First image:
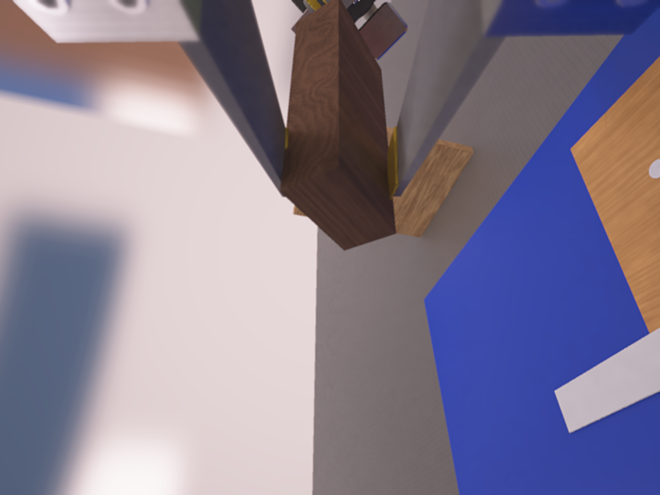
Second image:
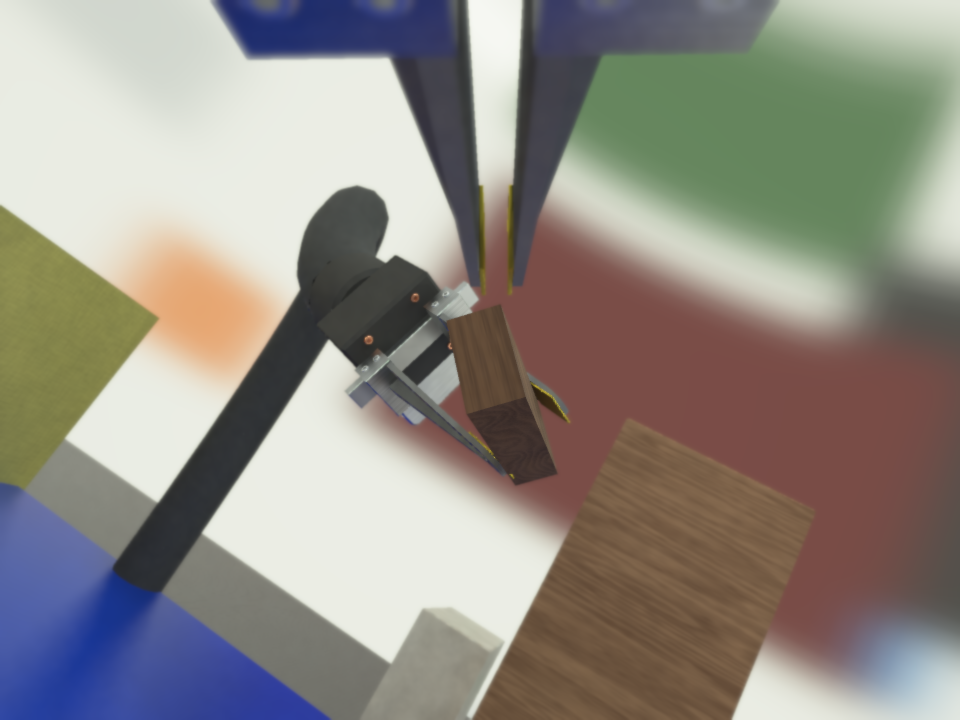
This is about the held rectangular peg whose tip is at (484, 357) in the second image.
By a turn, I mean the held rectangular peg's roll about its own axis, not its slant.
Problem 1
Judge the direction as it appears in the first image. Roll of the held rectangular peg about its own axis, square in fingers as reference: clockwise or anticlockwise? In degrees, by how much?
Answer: Anticlockwise, 31°
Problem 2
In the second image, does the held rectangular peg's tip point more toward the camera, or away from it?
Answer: Toward
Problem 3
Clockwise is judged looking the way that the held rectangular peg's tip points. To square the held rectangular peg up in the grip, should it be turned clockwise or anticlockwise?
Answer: Clockwise
